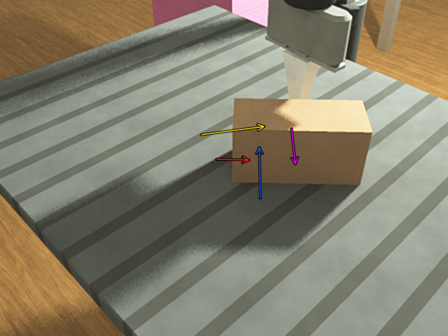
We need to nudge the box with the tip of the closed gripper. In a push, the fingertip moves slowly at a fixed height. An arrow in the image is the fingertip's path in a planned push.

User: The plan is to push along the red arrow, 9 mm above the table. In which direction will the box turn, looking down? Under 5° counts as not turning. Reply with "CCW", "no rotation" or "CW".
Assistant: no rotation
